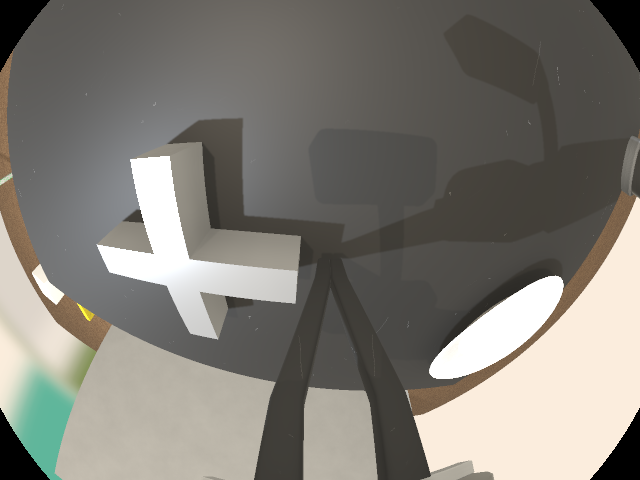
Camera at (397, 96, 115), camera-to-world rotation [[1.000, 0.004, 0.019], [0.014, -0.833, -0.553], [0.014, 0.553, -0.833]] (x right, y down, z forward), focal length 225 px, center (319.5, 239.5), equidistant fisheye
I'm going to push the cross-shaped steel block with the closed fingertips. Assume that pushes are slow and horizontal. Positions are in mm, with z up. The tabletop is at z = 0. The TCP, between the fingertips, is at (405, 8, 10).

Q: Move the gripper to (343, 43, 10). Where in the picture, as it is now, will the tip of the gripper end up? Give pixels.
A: (219, 214)

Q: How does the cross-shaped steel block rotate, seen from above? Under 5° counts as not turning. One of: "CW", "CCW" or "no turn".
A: CCW

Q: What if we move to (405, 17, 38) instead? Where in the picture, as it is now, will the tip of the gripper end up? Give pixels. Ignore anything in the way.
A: (332, 286)
